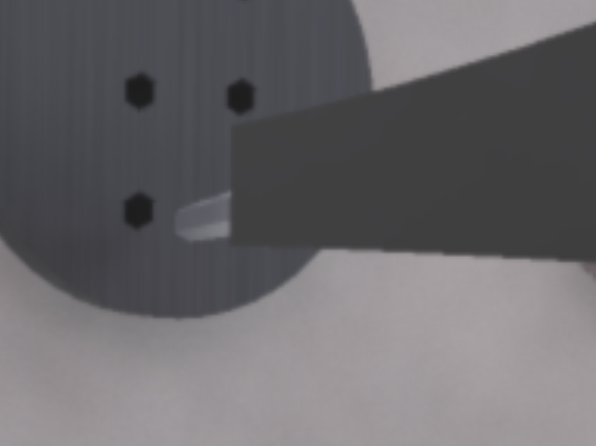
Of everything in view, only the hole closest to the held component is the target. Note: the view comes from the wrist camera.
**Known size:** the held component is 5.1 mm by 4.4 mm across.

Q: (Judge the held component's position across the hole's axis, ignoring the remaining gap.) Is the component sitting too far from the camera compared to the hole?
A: Yes
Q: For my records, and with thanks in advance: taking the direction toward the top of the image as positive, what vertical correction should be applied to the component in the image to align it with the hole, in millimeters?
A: +2.4 mm
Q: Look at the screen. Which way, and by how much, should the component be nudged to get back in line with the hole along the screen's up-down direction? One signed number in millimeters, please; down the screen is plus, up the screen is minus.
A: -2.4 mm
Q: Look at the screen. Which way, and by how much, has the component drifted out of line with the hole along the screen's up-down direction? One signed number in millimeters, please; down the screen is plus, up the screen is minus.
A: +2.4 mm
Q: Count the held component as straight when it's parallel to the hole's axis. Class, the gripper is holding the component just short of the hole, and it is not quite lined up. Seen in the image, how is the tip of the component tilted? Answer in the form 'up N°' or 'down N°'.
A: down 2°
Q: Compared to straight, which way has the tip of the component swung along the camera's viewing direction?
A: Away from the camera
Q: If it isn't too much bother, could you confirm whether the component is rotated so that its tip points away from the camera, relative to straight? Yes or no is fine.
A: Yes
